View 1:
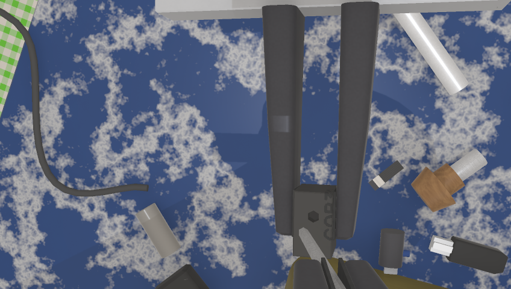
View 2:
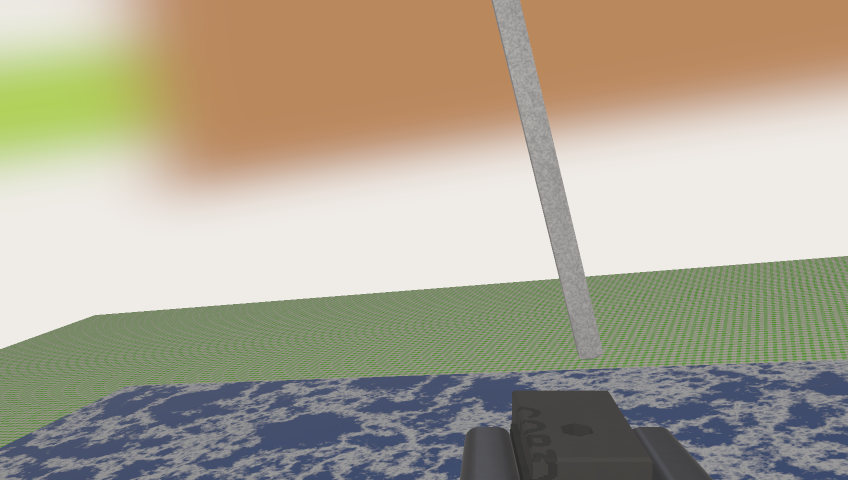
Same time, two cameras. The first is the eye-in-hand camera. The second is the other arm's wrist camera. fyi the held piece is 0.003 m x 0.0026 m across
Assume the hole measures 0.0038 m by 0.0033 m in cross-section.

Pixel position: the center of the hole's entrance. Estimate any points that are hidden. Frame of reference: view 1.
(313, 216)
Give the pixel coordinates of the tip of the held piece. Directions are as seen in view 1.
(303, 232)
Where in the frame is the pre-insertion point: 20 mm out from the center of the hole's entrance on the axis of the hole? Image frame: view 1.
(303, 232)
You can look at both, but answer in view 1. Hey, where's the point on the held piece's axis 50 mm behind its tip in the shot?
(330, 279)
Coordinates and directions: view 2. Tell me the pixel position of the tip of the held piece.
(590, 354)
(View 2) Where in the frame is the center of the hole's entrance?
(576, 429)
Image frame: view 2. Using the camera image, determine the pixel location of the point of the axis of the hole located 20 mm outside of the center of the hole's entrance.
(582, 249)
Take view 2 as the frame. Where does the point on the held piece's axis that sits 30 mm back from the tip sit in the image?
(527, 92)
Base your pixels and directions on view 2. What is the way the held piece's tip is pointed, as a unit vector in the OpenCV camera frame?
[0.26, 0.94, 0.22]
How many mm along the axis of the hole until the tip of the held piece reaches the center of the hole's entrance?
7.5 mm
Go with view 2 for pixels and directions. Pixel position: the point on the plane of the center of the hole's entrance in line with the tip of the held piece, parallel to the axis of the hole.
(588, 418)
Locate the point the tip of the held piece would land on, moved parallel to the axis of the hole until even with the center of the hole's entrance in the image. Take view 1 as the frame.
(307, 226)
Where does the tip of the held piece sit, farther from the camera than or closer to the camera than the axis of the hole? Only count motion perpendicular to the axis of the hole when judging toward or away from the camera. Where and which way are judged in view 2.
Farther
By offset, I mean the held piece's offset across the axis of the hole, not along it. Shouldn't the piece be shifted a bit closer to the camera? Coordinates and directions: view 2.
Yes
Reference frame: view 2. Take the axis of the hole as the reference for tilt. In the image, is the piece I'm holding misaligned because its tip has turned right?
Yes
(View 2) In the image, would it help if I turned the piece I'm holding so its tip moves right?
No
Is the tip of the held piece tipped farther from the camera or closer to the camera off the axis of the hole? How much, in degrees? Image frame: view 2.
Farther, 6.8°
